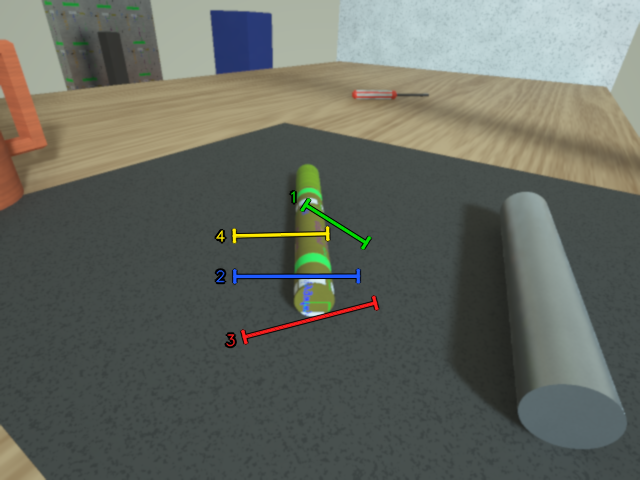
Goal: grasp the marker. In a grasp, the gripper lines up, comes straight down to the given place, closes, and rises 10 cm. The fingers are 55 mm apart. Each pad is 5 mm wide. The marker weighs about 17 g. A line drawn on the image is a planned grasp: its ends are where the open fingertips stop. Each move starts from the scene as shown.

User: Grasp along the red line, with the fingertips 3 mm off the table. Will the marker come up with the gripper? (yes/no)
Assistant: no

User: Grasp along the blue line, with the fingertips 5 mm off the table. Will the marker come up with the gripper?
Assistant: Yes.

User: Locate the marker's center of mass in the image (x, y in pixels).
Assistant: (310, 219)
